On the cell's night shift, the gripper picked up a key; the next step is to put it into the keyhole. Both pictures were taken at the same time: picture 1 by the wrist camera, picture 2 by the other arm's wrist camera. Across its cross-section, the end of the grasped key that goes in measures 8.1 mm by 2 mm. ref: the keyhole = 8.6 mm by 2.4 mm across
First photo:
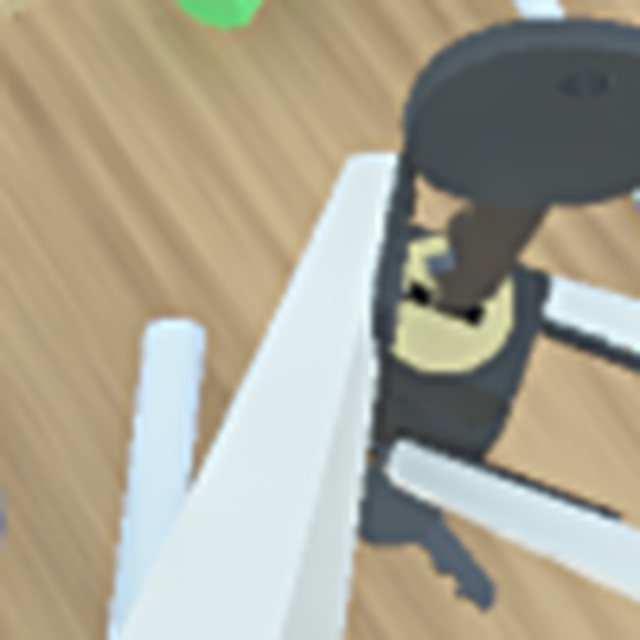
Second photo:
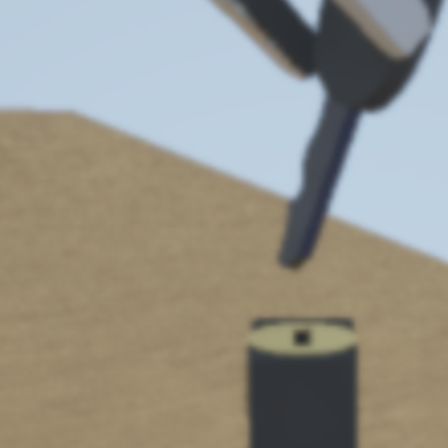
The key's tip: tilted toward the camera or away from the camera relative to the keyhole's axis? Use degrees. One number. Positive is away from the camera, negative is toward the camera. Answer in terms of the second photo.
6
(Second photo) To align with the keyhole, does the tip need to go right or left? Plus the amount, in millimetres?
Right, 1.9 mm
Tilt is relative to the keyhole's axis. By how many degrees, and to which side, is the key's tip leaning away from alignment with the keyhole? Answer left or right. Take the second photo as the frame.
19 degrees, left
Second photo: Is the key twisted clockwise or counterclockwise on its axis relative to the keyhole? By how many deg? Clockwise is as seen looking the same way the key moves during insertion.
Counterclockwise, 21 deg
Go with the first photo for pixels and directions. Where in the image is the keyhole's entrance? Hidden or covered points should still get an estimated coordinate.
[444, 303]
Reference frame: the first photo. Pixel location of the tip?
[444, 301]
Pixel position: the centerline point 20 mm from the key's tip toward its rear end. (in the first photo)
[506, 198]
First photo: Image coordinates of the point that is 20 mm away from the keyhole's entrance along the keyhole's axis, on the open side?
[462, 258]
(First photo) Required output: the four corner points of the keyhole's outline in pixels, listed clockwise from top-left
[409, 278], [488, 307], [480, 329], [401, 300]
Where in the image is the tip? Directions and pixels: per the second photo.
[286, 265]
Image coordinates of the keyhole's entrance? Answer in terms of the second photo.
[302, 338]
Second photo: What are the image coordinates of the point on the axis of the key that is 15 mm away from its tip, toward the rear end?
[326, 150]
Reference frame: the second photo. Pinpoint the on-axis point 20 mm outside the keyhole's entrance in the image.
[301, 177]
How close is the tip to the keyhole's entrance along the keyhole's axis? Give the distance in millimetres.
9.2 mm
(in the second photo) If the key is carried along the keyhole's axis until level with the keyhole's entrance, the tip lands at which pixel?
[287, 337]
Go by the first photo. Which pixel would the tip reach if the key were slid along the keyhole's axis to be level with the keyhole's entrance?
[437, 320]
